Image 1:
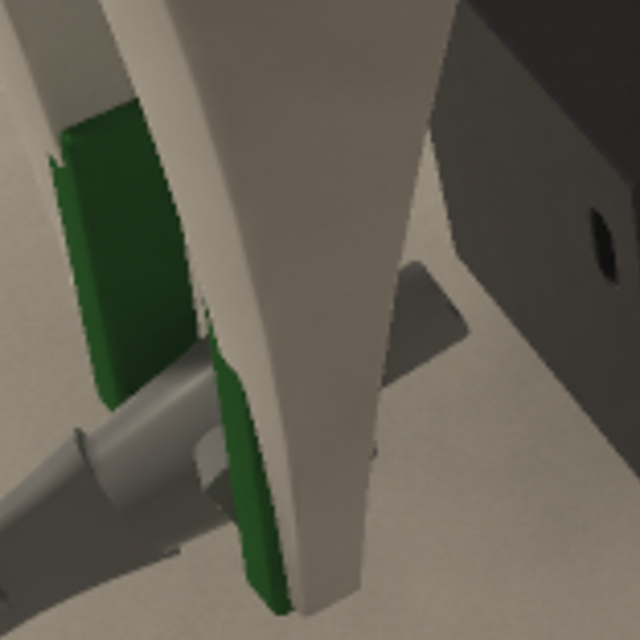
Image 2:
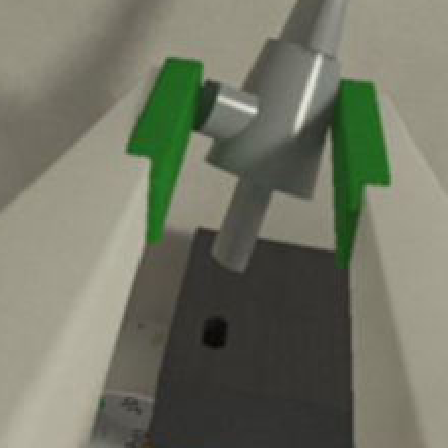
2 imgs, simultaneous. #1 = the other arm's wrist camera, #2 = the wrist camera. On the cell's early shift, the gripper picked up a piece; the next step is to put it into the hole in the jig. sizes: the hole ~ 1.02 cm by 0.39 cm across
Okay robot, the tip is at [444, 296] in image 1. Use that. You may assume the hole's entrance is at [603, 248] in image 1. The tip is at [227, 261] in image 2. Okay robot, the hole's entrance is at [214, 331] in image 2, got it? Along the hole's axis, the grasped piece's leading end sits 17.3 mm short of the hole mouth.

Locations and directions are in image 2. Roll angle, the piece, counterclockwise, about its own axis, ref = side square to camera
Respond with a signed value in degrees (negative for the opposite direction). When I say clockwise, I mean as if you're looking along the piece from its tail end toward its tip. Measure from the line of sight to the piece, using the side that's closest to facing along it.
21
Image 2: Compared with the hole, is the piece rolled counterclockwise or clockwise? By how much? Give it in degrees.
Counterclockwise, 17 deg
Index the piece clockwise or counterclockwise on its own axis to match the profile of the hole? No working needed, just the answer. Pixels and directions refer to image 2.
Clockwise
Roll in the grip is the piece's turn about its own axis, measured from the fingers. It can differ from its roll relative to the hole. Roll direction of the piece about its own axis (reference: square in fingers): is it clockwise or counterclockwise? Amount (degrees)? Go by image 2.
Counterclockwise, 20 deg
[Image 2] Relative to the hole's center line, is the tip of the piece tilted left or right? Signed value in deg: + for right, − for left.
-9
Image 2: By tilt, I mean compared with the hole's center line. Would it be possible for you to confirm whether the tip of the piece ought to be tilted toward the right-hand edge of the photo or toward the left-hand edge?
It ought to be tilted toward the right-hand edge.
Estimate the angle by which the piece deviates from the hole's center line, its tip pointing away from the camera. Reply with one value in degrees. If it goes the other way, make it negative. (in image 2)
-19
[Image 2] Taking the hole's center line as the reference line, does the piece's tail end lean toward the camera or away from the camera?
Away
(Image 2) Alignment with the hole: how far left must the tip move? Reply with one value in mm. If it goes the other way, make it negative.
0
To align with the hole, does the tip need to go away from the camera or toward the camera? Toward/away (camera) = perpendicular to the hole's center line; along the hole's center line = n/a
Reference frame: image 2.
Away
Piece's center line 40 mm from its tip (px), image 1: [89, 516]
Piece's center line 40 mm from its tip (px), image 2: [313, 26]
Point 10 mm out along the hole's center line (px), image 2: [224, 283]
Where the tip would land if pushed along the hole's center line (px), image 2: [210, 348]
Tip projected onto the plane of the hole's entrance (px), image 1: [600, 214]
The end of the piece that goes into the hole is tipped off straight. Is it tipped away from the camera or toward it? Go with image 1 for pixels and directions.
toward
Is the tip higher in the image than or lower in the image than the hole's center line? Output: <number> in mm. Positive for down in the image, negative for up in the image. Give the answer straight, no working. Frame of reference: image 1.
-3
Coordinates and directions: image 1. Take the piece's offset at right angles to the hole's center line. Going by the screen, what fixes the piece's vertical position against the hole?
Bring it lower
